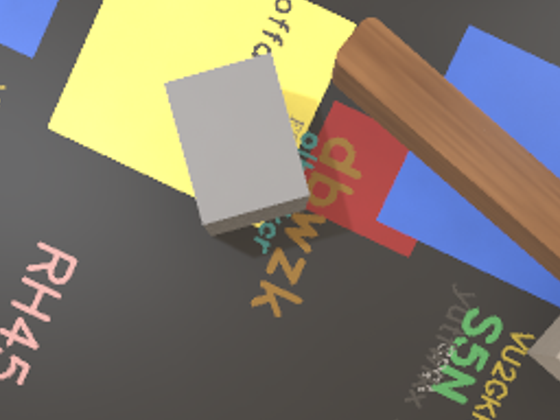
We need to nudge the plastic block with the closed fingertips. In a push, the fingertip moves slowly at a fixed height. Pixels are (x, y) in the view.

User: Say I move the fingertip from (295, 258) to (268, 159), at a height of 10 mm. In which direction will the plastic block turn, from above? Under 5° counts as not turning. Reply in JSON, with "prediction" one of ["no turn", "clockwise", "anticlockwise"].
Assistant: {"prediction": "anticlockwise"}
